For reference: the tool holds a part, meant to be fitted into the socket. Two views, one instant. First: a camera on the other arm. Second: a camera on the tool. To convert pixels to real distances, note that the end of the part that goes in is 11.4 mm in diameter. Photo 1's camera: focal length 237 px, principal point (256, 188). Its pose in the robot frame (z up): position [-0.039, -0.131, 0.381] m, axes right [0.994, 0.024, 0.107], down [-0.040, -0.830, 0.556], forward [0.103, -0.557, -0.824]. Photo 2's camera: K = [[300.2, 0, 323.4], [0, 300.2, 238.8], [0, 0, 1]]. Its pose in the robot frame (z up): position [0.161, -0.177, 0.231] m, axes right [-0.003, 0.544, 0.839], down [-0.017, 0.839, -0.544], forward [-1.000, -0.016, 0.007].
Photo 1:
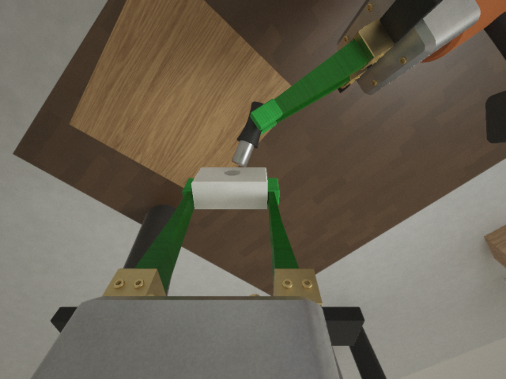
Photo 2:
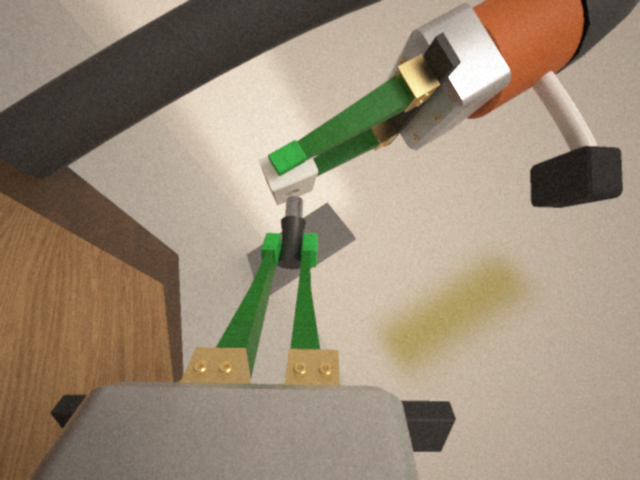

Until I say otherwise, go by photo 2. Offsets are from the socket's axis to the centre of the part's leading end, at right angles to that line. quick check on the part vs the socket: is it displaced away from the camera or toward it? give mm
toward the camera, 4.8 mm
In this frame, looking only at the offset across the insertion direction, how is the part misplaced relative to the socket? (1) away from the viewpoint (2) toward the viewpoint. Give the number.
2
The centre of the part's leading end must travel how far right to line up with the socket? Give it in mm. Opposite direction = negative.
0.1
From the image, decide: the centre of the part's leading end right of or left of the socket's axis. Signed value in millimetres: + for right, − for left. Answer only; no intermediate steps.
-0.1
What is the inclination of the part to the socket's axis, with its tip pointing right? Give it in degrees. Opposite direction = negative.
24
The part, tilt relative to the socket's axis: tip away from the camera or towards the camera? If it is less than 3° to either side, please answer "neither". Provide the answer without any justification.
Away
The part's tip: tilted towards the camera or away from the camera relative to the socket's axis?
Away
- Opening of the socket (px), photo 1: (232, 172)
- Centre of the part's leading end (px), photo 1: (238, 164)
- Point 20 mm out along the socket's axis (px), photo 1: (231, 145)
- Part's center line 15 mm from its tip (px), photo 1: (246, 144)
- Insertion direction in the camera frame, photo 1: [0.00, 0.90, 0.43]
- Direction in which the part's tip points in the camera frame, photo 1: [-0.38, 0.93, -0.04]
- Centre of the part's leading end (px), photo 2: (294, 200)
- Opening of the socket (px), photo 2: (291, 192)
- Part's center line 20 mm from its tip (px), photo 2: (293, 227)
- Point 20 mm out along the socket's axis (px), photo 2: (304, 220)
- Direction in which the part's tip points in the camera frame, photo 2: [0.02, -0.90, 0.43]
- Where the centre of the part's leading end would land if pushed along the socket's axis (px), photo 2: (290, 191)
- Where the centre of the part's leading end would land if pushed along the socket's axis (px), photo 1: (238, 172)
